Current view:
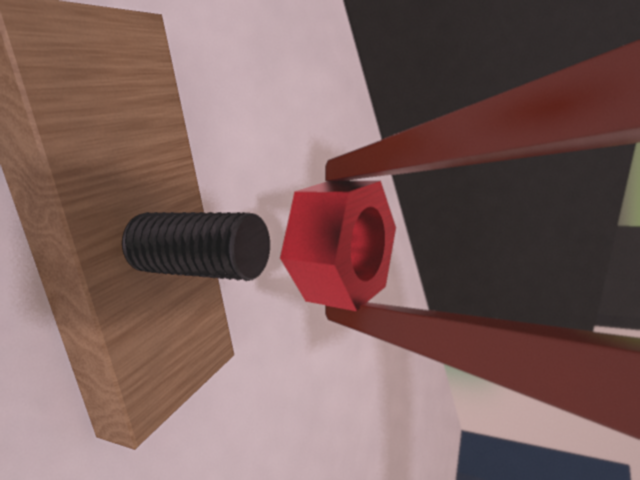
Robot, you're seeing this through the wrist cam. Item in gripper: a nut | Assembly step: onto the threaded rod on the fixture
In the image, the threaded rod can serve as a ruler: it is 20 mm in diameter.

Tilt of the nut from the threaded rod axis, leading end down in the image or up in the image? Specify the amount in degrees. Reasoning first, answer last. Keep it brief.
Leading end at x=317, y=239
10 mm back along its center line: x=346, y=242
If it were straight, that would be at x=348, y=240
The difference has a component of 1.8 px down in the image
At about 3.53 px/mm, that's 1.8 / 3.53 = 0.5 mm
Its back end leans asin(0.5 / 10) = 3° that way, so its leading end points up in the image
So: Up, 3°
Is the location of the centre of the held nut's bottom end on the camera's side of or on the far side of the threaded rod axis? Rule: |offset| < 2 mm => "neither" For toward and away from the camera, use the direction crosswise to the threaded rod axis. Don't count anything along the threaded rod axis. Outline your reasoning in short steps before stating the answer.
Leading end at x=317, y=239, threaded rod at x=253, y=246
Gap along the axis ≈ 14.5 mm
Pushed straight on, it lands at x=275, y=238
Its miss has a component of 21.5 px away from the camera
Scale that way ≈ 1.85 px/mm
Offset = 21.5 / 1.85 = 11.6 mm
So: Far side
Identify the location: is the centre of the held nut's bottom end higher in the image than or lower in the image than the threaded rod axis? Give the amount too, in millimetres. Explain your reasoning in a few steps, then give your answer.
Leading end at x=317, y=239, threaded rod at x=253, y=246
Gap along the axis ≈ 14.5 mm
Pushed straight on, it lands at x=275, y=238
Its miss has a component of 9.2 px up in the image
Scale that way ≈ 3.36 px/mm
Offset = 9.2 / 3.36 = 2.7 mm
So: Higher, 2.7 mm
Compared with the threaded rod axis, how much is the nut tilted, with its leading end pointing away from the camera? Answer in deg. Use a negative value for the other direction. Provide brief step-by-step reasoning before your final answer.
If it were straight, the nut would be seen about 64° from end-on
It's seen about 57° from end-on
Its back end leans 64 - 57 = 7° towards the camera, so its leading end points away from the camera
So: 7
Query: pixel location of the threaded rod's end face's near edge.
x=234, y=246
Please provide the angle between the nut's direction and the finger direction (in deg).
16°
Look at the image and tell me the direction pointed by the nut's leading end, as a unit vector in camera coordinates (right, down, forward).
[-0.84, -0.08, 0.54]
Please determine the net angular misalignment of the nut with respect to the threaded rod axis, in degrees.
8°
